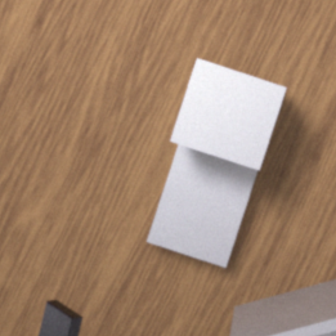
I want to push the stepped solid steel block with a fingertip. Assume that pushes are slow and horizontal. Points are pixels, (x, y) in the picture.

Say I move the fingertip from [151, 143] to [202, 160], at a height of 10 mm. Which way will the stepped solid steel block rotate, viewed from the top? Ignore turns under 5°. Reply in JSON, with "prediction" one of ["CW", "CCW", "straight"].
{"prediction": "CCW"}
